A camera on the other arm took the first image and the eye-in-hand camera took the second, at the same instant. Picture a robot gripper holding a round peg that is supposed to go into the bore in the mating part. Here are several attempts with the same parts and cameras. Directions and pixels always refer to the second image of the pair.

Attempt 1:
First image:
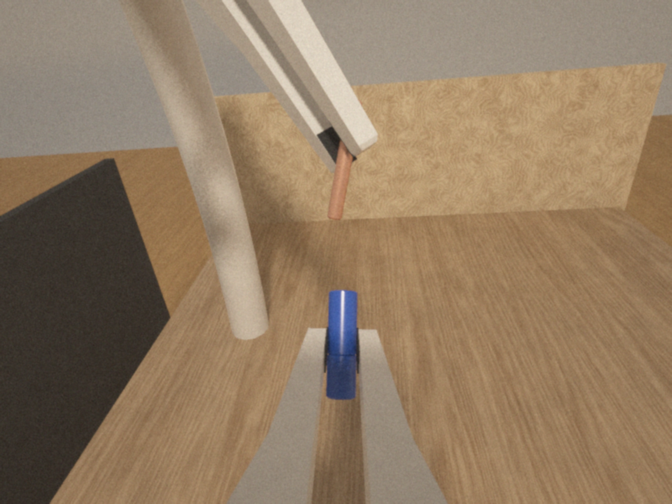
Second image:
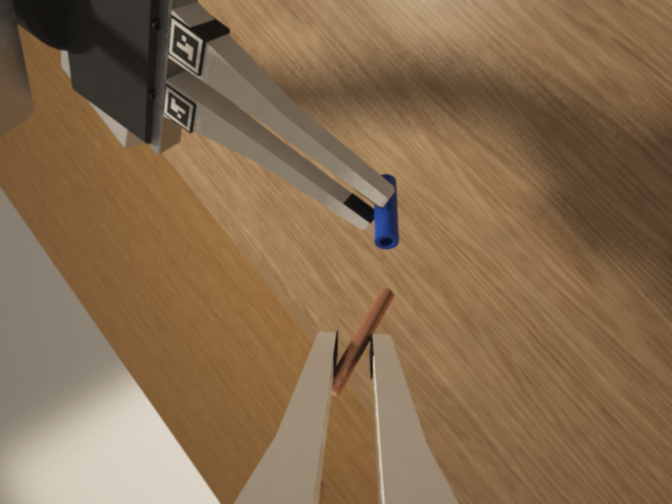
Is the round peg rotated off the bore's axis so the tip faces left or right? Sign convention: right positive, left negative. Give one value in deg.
25.7

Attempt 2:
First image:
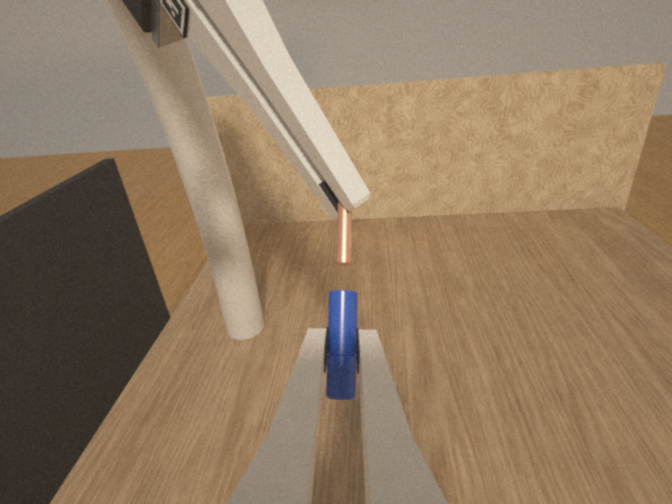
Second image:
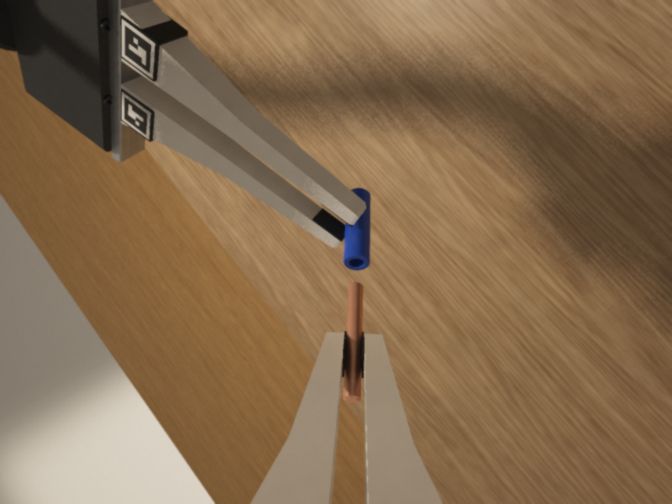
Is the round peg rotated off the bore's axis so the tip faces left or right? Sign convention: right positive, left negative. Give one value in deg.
0.0
